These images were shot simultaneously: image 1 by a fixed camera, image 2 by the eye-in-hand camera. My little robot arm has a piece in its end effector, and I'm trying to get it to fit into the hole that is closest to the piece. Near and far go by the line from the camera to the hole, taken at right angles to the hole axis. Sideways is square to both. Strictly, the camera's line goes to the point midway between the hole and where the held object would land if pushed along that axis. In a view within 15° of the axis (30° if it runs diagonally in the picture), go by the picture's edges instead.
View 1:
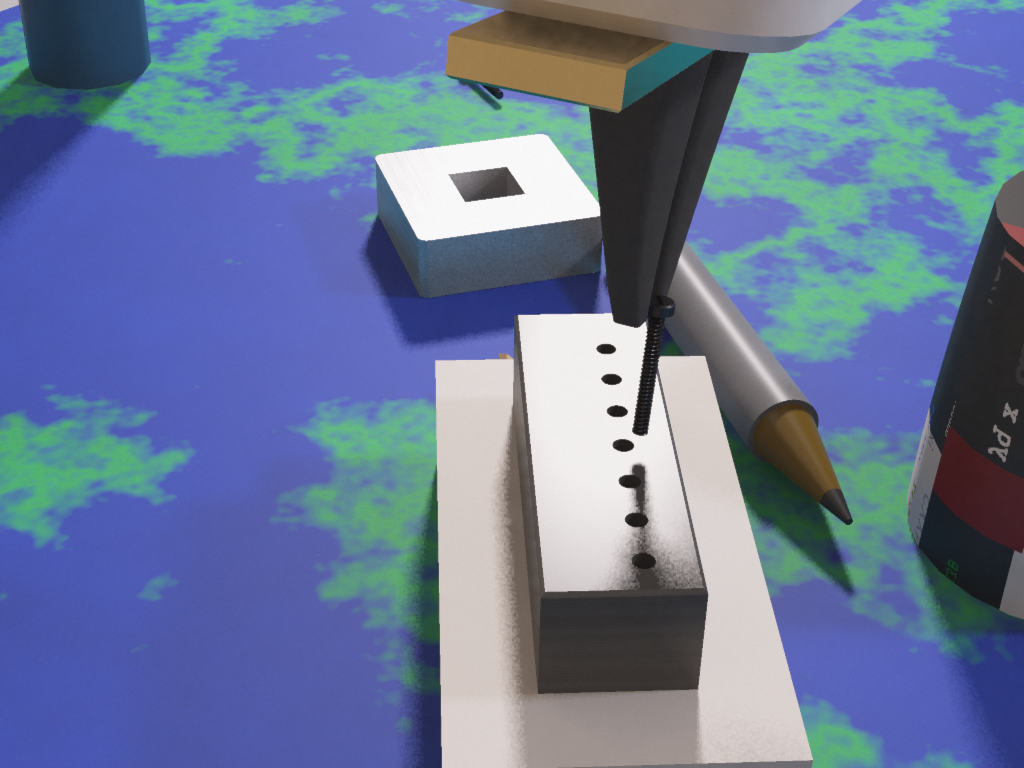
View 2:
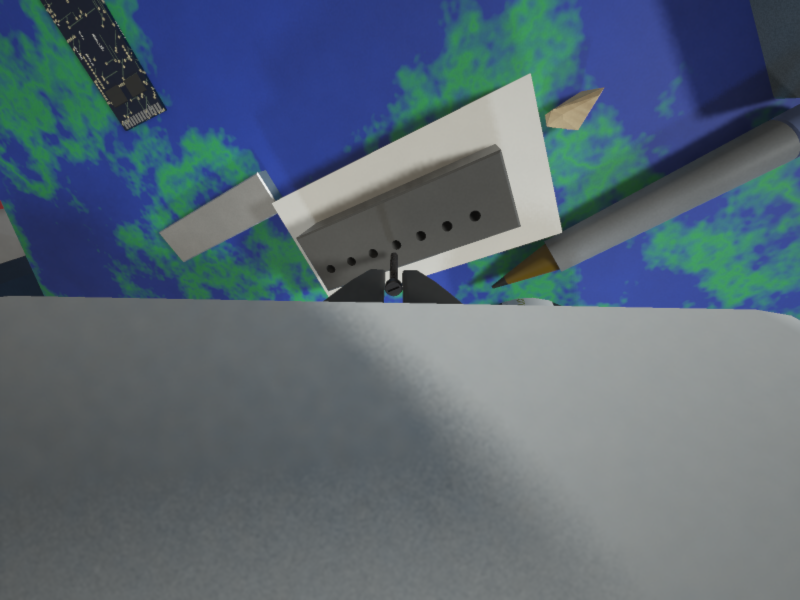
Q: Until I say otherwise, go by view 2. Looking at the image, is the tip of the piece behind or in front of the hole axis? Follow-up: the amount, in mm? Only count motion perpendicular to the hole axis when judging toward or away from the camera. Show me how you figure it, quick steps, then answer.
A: View 2: leading end at [394, 255], hole at [396, 244]
View 1: leading end at [639, 432], hole at [623, 445]
Let g be the gap along the axis, d the offset away from view 2's camera, and s the offset to the right in view 2
s ≈ 1.1 mm
In view 2 it looks 4.0 mm out along the axis: 0.4 g + 0.91 d - 0.01 s = 4.0
In view 1 it looks 2.4 mm out along the axis: 0.8 g - 0.39 d + 0.45 s = 2.4
Solving: g = 3.7 mm, d = 2.8 mm
So: Behind, 2.8 mm
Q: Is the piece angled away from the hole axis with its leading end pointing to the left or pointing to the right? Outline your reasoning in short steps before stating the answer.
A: Leading end at [394, 255]
20 mm back along its center line: [393, 280]
If it were straight, that would be at [382, 279]
The difference has a component of 10.7 px to the right
At about 3.02 px/mm, that's 10.7 / 3.02 = 3.5 mm
Its tail end leans asin(3.5 / 20) = 10° that way, so its leading end points to the left
So: Left
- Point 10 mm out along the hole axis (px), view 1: [626, 399]
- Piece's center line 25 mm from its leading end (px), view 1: [659, 302]
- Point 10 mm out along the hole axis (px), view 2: [391, 254]
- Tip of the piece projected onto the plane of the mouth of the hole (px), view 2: [396, 251]
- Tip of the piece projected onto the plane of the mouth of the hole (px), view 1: [638, 449]
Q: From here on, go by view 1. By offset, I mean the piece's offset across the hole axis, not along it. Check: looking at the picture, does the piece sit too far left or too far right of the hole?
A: Too far right
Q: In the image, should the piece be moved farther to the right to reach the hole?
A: No
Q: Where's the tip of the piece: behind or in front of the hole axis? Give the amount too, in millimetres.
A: In front, 0.9 mm
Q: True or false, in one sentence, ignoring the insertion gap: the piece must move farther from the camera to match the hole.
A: True, it must move farther from the camera.
